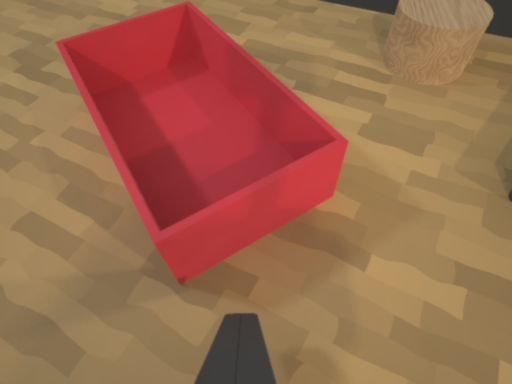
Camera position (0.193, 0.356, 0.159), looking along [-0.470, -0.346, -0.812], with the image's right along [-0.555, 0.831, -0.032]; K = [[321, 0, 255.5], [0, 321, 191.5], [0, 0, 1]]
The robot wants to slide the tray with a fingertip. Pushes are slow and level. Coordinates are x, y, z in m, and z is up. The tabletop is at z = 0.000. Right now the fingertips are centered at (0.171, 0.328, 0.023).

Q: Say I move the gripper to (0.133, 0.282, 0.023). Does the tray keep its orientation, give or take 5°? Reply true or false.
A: true

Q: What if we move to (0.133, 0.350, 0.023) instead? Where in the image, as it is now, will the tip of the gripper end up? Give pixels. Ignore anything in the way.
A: (331, 272)
